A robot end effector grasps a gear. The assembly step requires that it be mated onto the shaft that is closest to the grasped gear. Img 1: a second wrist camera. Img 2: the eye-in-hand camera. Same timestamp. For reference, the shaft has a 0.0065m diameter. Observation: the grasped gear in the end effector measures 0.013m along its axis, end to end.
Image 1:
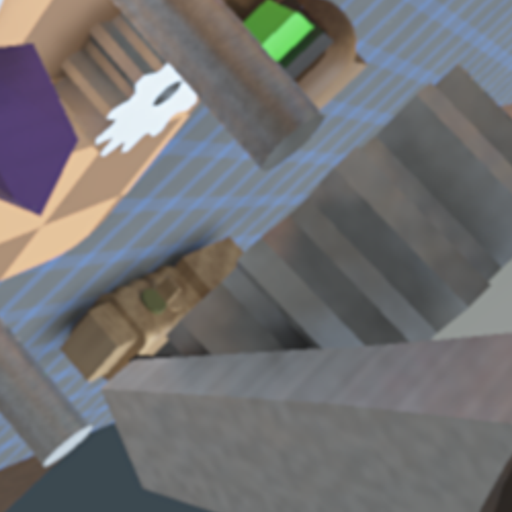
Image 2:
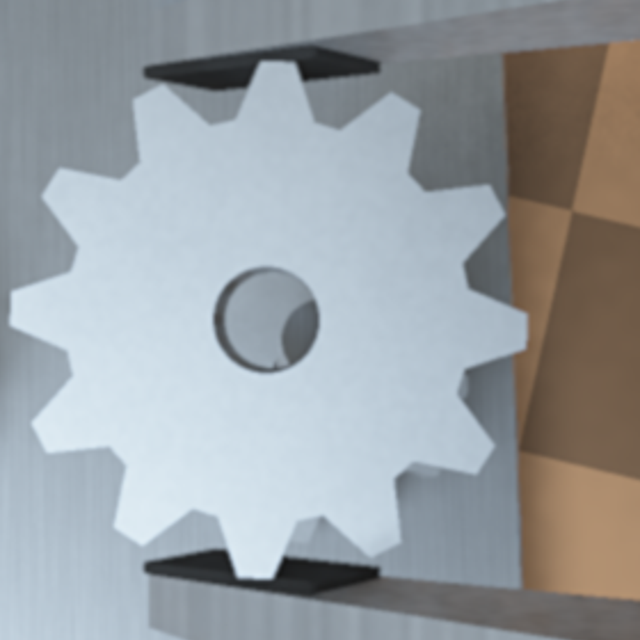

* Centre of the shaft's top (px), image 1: [293, 143]
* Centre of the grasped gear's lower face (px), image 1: [300, 219]
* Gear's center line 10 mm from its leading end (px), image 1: [388, 311]
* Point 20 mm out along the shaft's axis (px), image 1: [465, 337]
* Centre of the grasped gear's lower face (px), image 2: [272, 320]
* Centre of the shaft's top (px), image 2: [322, 340]
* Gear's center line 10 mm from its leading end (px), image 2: [267, 320]
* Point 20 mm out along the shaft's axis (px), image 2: [335, 312]
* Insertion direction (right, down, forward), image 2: [0.02, 0.10, 0.99]
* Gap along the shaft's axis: 4.5 mm
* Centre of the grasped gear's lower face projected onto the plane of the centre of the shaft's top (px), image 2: [272, 326]
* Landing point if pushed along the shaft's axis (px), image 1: [262, 177]
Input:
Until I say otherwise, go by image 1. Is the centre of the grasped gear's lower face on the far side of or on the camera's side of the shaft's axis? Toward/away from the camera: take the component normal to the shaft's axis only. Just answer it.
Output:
Far side
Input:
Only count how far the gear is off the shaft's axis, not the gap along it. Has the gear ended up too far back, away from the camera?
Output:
Yes
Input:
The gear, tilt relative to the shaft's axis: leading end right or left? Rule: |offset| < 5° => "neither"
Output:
neither
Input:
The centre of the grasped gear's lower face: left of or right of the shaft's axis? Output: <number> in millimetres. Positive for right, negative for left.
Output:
-3.6
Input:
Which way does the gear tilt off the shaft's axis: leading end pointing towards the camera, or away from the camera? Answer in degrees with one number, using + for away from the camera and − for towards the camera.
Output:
-6
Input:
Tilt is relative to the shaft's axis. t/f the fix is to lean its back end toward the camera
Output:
true
